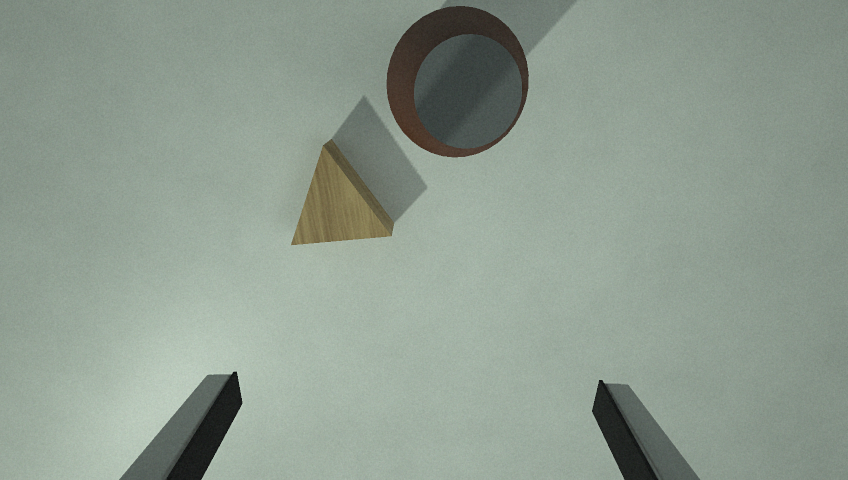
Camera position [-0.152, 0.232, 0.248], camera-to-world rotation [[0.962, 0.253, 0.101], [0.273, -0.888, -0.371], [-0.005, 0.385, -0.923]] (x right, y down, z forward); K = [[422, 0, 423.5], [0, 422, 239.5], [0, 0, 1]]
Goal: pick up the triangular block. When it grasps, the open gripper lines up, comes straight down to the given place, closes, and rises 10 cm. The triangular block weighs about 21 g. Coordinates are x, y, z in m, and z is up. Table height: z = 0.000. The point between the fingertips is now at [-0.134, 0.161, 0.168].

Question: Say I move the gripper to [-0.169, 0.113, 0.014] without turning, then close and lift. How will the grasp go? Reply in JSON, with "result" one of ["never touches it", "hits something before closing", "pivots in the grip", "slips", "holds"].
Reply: {"result": "never touches it"}
